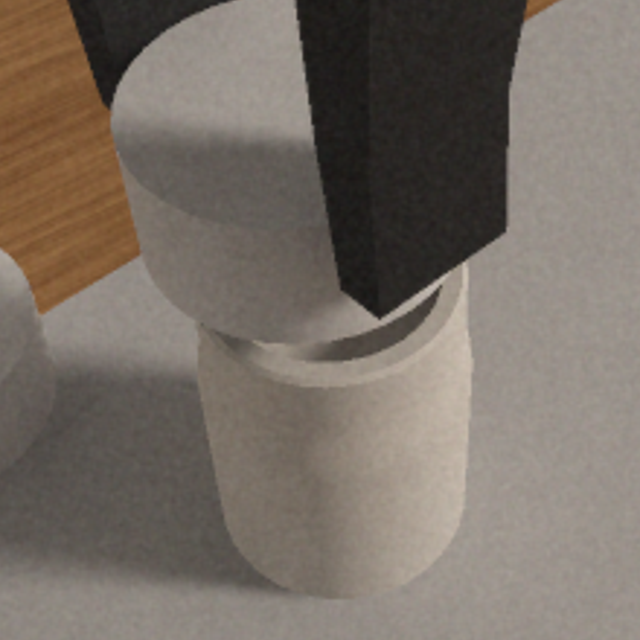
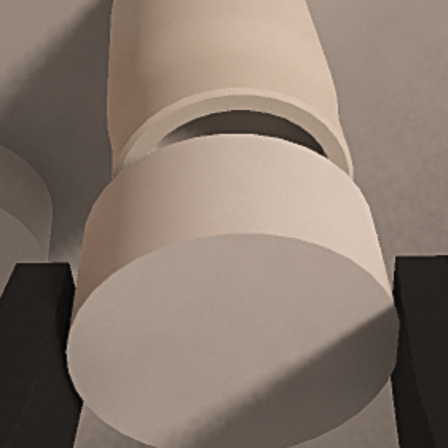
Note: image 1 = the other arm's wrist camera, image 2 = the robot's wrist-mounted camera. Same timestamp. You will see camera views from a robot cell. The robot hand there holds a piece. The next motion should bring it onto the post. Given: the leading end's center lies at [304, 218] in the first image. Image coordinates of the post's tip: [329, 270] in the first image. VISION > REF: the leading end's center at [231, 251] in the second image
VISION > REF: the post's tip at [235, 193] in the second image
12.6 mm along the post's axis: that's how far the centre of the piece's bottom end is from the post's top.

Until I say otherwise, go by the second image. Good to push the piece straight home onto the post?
Not yet. Swing the piece's back end 3° right, pivoting on its leading end. Shift the piece 2.2 mm right and 2.4 mm toward the camera. Then push it straight on.
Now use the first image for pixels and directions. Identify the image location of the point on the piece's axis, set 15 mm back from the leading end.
[295, 145]
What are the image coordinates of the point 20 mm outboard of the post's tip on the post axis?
[323, 183]
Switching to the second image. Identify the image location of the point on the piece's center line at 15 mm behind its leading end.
[235, 315]
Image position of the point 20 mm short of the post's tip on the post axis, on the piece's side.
[246, 269]
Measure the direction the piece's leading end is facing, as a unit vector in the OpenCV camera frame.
[-0.11, -0.61, 0.78]
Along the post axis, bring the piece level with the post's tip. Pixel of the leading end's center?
[225, 205]
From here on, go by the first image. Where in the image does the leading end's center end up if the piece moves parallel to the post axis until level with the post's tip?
[308, 271]
